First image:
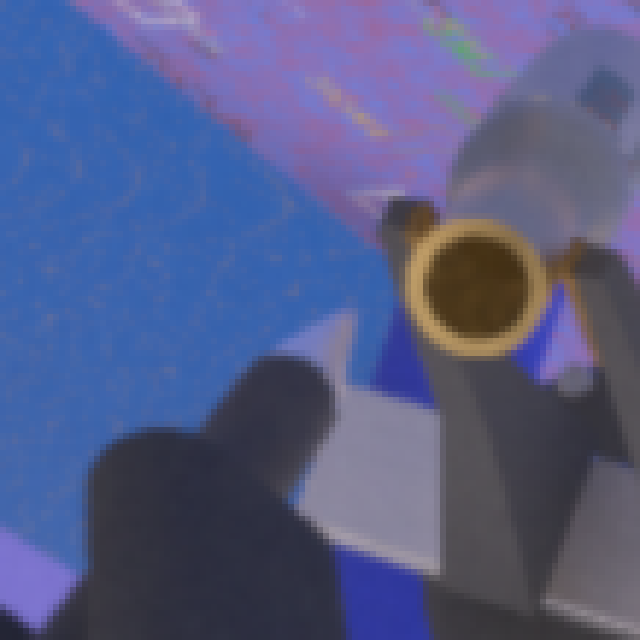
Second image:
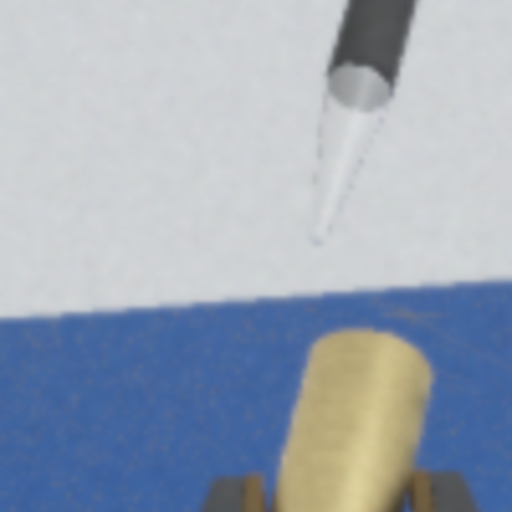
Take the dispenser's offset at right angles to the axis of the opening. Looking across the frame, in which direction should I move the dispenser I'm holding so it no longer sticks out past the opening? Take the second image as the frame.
To the right.

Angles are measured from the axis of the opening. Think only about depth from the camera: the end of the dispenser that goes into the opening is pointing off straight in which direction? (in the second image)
Away from the camera
